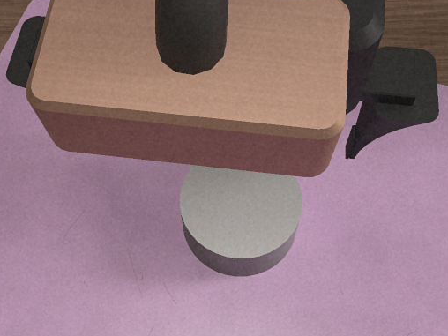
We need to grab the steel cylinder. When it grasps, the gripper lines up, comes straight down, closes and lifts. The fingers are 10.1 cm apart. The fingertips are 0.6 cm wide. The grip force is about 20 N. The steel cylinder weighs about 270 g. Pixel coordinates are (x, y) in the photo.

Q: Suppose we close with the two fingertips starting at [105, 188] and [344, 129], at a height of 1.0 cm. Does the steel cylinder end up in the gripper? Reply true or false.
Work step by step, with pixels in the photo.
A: Way in: clear.
The fingers overlap it by 1.2 cm from their tips.
They meet a corner or a slope.
That's too steep for friction to hold.
Answer: false
